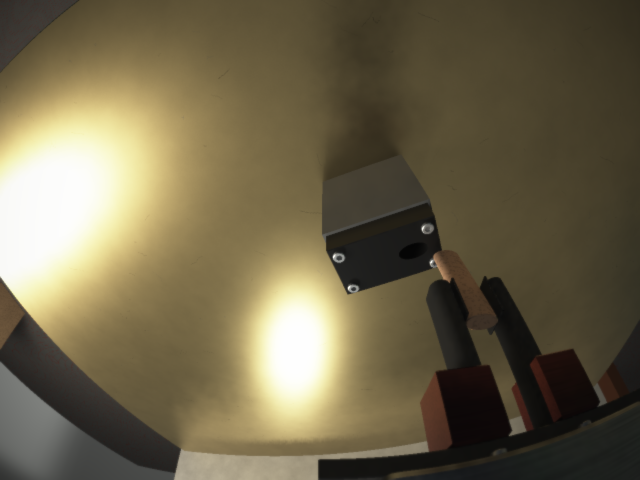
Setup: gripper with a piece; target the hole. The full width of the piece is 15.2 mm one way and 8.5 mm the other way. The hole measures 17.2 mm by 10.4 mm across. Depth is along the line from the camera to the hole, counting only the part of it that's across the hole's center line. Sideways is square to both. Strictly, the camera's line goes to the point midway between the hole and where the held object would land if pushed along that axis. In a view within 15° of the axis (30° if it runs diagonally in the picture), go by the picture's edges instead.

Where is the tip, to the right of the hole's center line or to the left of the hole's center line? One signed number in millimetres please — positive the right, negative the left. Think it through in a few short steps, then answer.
Tip at [445, 256], hole at [413, 251]
Gap along the axis ≈ 3.2 mm
Pushed straight in, it lands at [444, 253]
Its miss has a component of 27.2 px to the right
Scale that way ≈ 1.76 px/mm
Offset = 27.2 / 1.76 = 15.5 mm
Final answer: 15.5

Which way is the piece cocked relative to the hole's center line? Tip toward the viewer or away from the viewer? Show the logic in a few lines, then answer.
Tip at [445, 256]
50 mm back along its center line: [474, 308]
If it were straight, that would be at [476, 323]
The difference has a component of 12.7 px toward the viewer
At about 1.31 px/mm, that's 12.7 / 1.31 = 9.7 mm
Its back end leans asin(9.7 / 50) = 11° that way, so its tip points away from the viewer
Final answer: Away

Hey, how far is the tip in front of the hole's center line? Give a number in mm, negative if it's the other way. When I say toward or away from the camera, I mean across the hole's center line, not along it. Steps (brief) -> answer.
Tip at [445, 256], hole at [413, 251]
Gap along the axis ≈ 3.2 mm
Pushed straight in, it lands at [444, 253]
Its miss has a component of 14.7 px away from the viewer
Scale that way ≈ 1.35 px/mm
Offset = 14.7 / 1.35 = 10.9 mm
Final answer: -10.9

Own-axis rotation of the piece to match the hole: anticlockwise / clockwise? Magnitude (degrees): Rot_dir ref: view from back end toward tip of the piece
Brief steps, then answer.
Across its tip, its midline runs from [434, 256] to [457, 256]
Matched to the hole, that would run from [434, 260] to [457, 252]
So it's rolled about 22° clockwise
Final answer: 22 degrees anticlockwise
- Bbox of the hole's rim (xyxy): [398, 242, 428, 259]
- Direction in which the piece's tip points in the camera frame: [0.08, -0.40, 0.91]
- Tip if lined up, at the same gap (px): [414, 254]
